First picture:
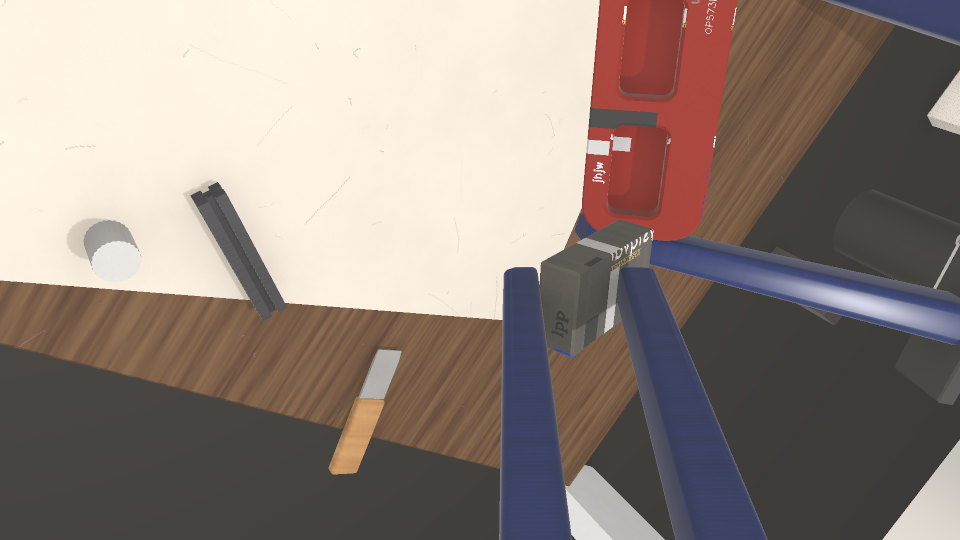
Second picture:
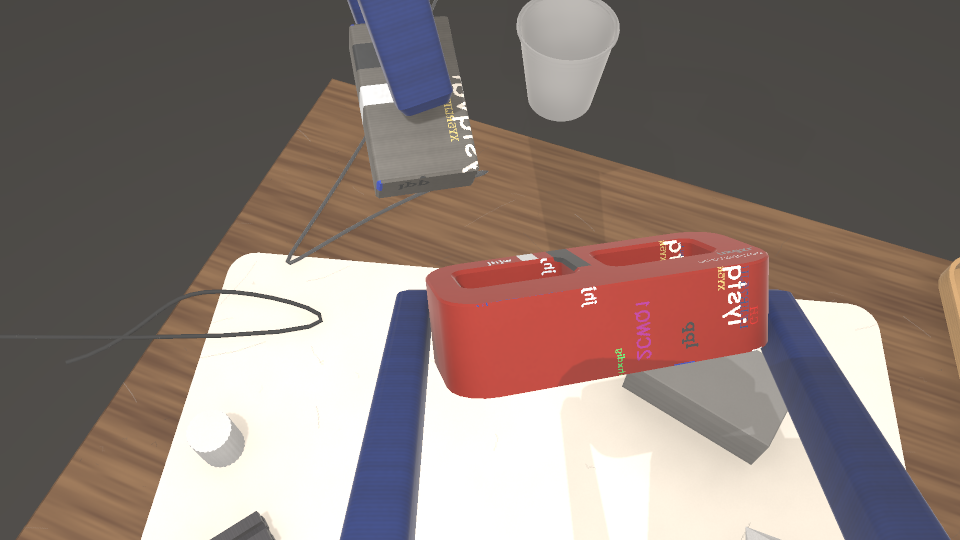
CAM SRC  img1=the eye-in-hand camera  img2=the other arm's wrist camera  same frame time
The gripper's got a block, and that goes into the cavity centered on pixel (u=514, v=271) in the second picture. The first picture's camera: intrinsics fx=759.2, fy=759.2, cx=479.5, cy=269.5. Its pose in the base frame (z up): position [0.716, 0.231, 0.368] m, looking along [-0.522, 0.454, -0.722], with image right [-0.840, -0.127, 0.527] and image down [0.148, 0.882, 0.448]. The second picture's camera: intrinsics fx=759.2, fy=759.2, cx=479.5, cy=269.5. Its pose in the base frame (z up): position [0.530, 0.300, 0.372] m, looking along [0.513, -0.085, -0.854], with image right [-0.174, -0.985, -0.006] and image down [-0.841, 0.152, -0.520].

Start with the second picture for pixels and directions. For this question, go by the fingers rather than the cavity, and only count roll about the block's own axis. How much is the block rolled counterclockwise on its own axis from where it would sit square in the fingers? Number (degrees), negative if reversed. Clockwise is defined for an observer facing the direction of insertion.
-1

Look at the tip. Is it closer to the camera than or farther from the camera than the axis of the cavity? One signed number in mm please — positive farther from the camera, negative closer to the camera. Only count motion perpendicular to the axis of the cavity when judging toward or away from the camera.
-3

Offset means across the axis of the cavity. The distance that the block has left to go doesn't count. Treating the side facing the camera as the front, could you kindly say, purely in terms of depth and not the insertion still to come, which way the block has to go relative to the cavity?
Toward the back

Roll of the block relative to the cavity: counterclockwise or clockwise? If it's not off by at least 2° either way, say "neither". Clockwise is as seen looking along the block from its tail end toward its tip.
neither

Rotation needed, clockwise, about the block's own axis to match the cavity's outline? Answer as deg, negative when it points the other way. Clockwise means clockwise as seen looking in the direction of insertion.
0

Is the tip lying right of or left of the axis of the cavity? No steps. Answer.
left

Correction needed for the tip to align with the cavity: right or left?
right

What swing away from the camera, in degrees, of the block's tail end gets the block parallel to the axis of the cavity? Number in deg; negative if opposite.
-27

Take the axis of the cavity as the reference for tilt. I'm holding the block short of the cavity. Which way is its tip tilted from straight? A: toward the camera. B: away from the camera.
A

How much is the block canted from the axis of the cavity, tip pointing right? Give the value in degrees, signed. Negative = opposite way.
6

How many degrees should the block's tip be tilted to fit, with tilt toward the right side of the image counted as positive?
-6°

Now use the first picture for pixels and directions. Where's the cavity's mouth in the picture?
(636, 172)

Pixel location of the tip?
(631, 261)

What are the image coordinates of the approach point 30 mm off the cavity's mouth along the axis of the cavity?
(635, 218)

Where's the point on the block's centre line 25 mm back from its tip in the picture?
(566, 304)

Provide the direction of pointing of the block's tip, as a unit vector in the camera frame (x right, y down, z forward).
[0.62, -0.32, 0.72]

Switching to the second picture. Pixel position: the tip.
(427, 184)

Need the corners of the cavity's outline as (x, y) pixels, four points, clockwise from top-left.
(452, 272), (557, 256), (579, 271), (465, 288)

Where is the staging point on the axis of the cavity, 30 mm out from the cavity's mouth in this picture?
(500, 99)

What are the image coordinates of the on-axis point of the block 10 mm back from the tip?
(416, 129)

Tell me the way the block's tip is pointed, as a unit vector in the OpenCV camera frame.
[0.20, 0.96, -0.20]

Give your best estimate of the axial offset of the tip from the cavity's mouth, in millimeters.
17 mm

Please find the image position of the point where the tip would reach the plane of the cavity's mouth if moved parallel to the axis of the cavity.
(437, 284)

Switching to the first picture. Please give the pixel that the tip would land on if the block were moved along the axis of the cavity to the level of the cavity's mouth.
(632, 232)
